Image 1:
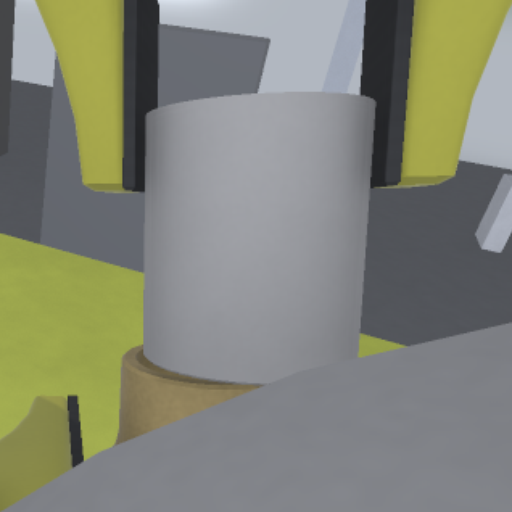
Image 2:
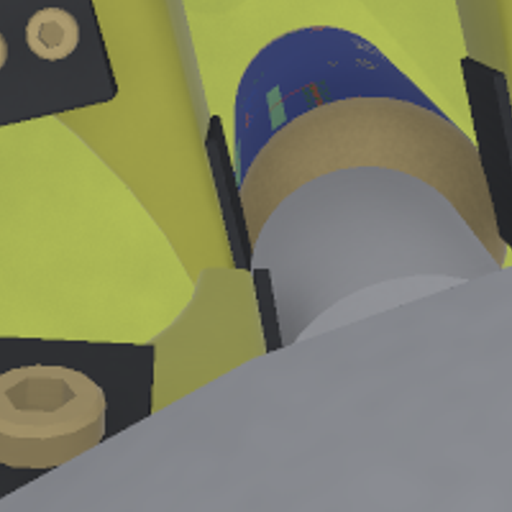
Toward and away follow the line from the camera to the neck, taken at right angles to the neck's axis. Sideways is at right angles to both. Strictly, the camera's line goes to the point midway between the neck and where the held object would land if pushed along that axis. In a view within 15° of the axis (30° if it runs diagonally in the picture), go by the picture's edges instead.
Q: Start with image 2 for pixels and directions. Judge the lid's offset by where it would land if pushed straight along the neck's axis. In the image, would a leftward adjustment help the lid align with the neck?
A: No

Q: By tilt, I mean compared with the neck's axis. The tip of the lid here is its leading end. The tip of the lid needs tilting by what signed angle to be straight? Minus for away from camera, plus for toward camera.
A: -2.2°

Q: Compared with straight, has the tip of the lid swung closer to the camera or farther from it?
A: closer

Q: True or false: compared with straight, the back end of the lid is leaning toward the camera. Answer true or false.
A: false

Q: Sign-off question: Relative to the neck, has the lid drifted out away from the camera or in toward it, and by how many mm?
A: In toward the camera, 7.3 mm
